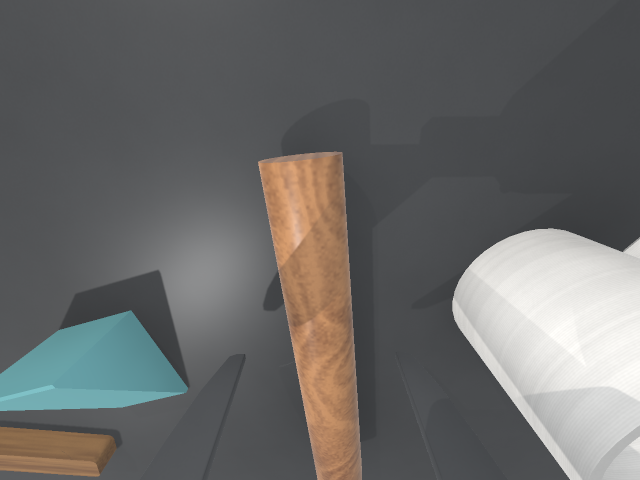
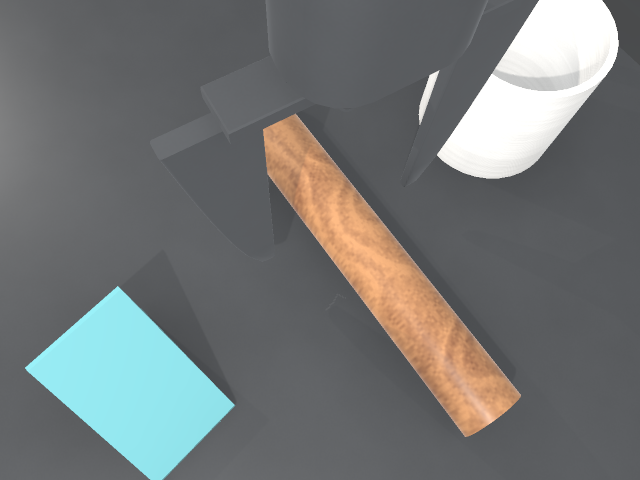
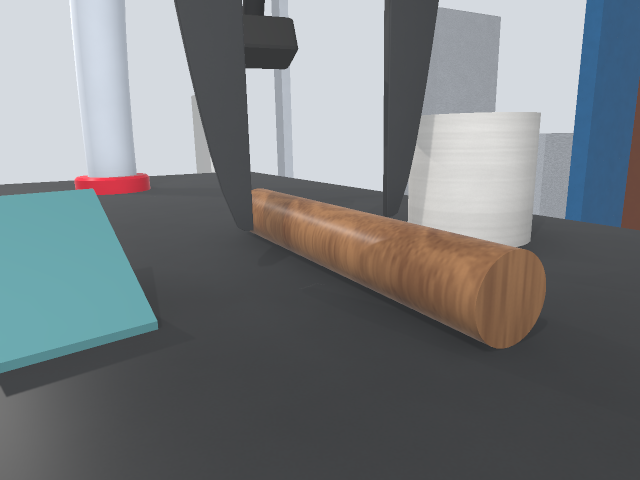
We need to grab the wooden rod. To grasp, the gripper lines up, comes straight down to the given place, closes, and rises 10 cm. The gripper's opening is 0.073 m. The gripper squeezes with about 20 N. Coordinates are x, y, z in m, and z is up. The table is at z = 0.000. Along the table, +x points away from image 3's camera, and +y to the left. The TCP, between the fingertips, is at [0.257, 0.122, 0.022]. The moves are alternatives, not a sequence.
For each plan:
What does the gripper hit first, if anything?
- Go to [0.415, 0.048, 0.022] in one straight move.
The mug
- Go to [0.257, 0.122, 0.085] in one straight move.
Nothing
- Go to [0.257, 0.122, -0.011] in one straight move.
The table
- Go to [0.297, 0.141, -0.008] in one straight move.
The table
